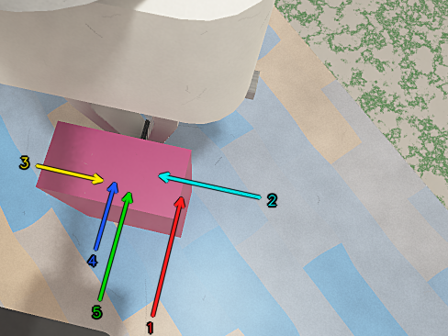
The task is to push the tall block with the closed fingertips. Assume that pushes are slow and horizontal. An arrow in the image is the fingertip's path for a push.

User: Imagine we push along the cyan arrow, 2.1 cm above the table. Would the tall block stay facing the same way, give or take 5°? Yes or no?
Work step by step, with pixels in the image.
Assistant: The push goes from (259, 197) to (160, 175).
In the image, it goes mostly left.
The center of mass is at (129, 189). Projected to the push's height, it's at (134, 196).
The push's line passes above the center of mass.
Pushing left, above the center of mass, turns it counterclockwise.
Answer: No
